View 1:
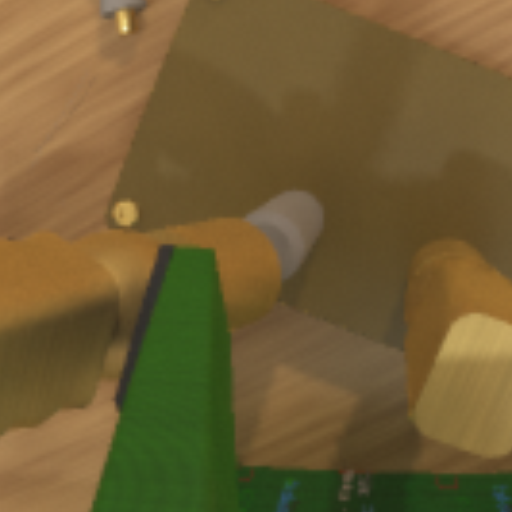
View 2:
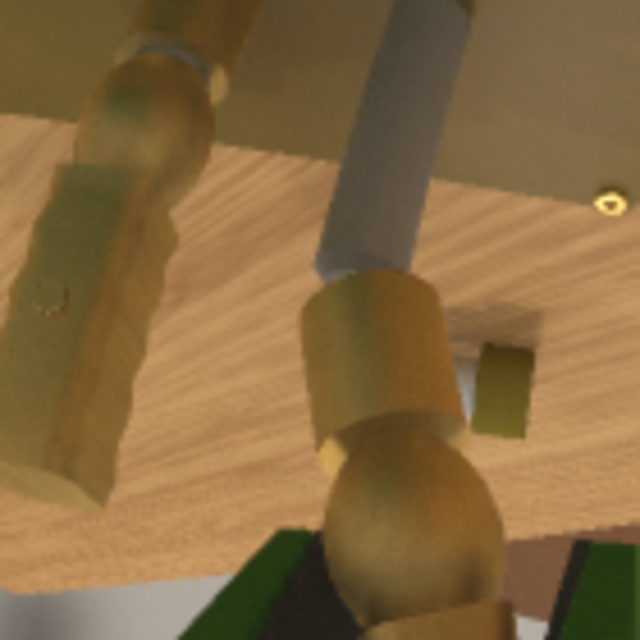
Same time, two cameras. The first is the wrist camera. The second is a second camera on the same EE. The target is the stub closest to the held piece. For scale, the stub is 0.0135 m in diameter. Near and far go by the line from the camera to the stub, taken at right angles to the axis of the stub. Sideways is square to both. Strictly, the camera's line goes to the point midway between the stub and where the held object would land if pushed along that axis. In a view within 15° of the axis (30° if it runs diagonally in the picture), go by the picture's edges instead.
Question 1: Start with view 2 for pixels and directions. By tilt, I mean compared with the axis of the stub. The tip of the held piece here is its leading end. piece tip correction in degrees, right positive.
18

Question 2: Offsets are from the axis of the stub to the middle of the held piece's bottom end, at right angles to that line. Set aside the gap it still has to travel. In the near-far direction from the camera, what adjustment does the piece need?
Move it farther from the camera.

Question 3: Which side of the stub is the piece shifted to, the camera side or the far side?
The camera side, 5.0 mm.

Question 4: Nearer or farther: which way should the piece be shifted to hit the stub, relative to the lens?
Farther

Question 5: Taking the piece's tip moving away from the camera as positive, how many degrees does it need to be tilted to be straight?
-11°

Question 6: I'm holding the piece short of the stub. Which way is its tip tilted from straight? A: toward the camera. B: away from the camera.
B

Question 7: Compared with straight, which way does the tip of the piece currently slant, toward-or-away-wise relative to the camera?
Away from the camera

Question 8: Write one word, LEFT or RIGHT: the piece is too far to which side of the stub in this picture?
RIGHT

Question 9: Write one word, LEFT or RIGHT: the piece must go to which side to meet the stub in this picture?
LEFT
